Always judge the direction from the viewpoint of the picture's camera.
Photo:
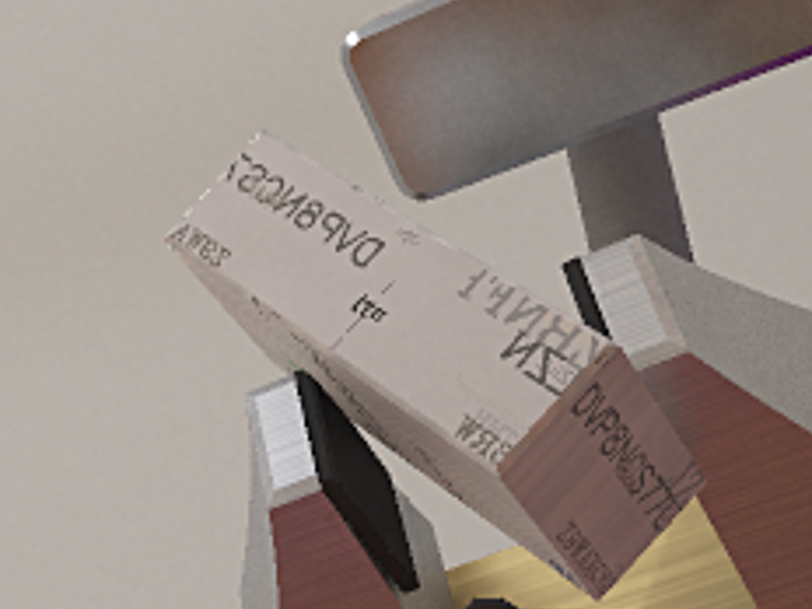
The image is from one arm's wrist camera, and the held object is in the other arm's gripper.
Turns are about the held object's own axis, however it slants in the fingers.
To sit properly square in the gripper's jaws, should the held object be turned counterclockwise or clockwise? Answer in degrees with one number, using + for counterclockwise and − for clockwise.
-31

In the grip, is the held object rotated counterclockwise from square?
Yes
